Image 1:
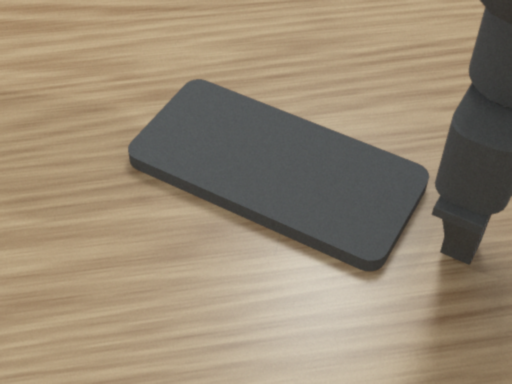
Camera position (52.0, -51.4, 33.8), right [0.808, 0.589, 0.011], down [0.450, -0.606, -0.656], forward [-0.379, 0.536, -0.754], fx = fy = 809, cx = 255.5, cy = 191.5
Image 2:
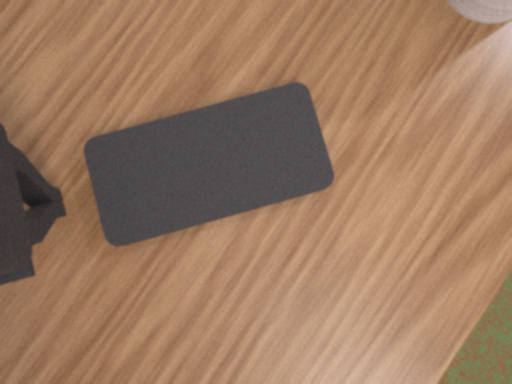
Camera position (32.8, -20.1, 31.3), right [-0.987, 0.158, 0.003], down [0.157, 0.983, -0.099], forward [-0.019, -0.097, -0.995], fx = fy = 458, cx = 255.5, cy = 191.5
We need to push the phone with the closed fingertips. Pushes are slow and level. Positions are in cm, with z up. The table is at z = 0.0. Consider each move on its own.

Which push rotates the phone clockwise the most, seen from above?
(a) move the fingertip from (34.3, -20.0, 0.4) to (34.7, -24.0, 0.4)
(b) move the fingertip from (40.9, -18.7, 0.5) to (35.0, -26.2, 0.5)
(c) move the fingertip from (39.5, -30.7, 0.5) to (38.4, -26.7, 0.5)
(b)

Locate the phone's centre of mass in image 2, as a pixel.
(209, 163)
